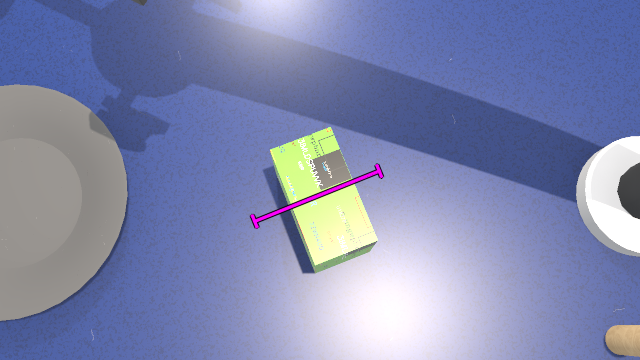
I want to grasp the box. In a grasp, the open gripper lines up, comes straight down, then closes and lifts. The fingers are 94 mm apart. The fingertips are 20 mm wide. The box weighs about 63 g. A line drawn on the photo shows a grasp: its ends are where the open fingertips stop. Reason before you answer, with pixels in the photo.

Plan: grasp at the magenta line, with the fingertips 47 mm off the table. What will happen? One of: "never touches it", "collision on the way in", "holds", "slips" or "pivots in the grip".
Open fingertips: [254, 221] and [379, 171]
Way in: clear.
The fingers overlap it by 22 mm from their tips.
Width at the pads: 43 mm
Once gripped, the pads press on it head-on.
Weight: about 63 g
Center of mass: [322, 203], 4 mm horizontally from the middle of where it's gripped
The pads can hold that.
Answer: holds
